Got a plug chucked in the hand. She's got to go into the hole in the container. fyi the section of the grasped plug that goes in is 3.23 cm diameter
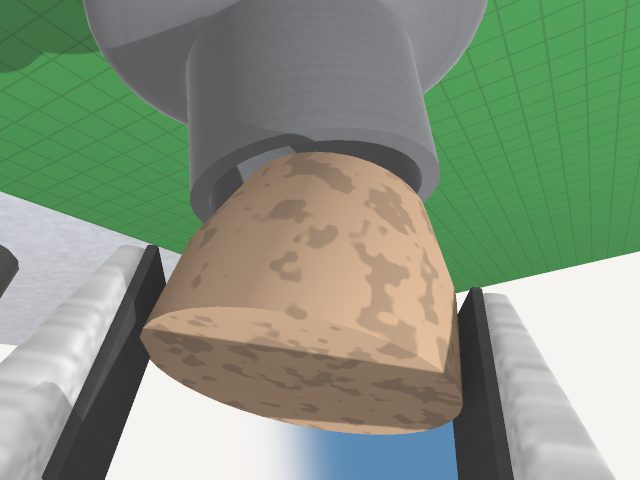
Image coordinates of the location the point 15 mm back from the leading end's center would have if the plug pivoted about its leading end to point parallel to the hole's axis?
(349, 330)

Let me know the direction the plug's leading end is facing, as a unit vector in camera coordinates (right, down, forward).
[0.19, -0.81, 0.56]

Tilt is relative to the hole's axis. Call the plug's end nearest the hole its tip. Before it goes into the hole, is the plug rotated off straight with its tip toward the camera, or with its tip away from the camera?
It's rotated with its tip away from the camera.

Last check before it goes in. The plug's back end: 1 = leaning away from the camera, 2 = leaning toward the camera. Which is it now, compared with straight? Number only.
2

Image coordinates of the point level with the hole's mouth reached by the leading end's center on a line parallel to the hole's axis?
(325, 164)

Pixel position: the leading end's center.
(333, 218)

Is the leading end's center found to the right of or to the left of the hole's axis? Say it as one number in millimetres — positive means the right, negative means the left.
2.0

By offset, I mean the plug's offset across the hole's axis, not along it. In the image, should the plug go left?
Yes

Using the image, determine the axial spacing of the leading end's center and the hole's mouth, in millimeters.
8.3

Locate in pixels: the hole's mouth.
(316, 198)

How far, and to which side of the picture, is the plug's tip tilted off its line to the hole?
16° to the right

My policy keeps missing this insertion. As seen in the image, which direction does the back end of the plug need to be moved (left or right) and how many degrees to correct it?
Right, 16 degrees

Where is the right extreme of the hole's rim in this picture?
(421, 184)

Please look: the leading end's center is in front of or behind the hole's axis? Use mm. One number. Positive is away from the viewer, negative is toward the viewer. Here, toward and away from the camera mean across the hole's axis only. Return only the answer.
-10.4

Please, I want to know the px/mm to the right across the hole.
6.3

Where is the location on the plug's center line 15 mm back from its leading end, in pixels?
(311, 320)
